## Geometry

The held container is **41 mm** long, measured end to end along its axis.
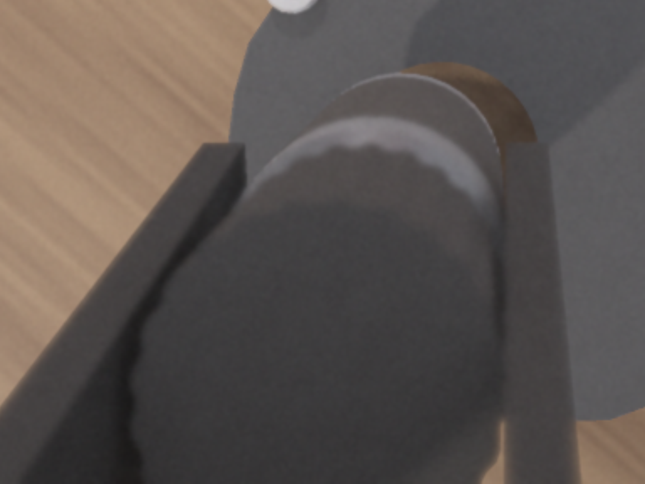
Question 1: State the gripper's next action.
Swing the held container's back end 5° away from the camera, pivoting on its leading end. Move the held container 3.7 mm right. Then push it straight in.
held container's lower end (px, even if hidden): (402, 170)
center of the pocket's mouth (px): (441, 160)
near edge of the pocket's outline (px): (470, 66)
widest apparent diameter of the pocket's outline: 196 px
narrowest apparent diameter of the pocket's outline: 194 px
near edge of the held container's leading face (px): (426, 93)

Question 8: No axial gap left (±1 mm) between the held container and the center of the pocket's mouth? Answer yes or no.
no
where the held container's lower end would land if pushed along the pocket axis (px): (410, 149)
